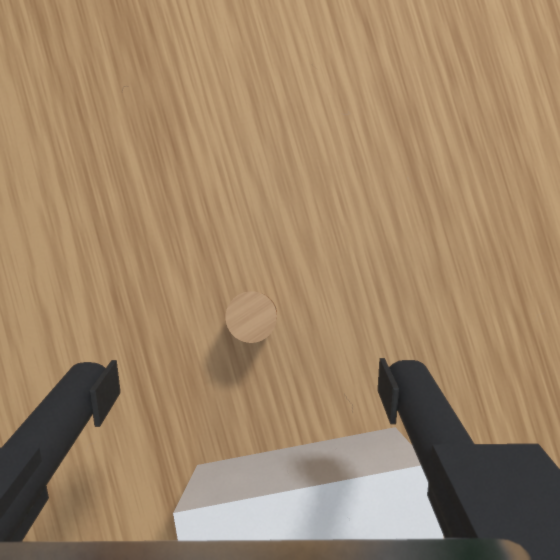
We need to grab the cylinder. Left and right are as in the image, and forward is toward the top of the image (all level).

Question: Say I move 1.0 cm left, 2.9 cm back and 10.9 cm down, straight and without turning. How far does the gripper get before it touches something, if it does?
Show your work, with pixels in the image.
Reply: Path of the gripper's tip: (248, 375) to (243, 396)
Height above the table: 9.1 cm to -1.8 cm
After 8.2 cm, a finger hits the box at (409, 468).
Answer: About 8.2 cm
